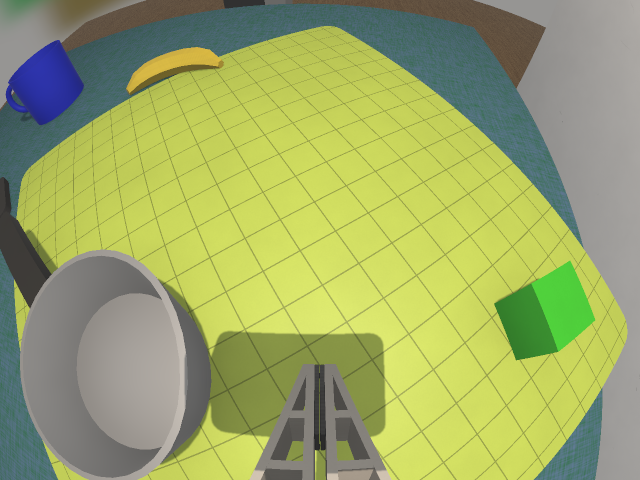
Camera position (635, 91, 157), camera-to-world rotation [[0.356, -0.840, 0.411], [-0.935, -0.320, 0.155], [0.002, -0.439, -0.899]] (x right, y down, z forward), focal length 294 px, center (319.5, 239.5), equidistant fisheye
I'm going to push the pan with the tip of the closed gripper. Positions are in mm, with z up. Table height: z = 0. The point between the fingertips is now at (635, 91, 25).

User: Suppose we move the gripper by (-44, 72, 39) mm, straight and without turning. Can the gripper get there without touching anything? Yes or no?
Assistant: No
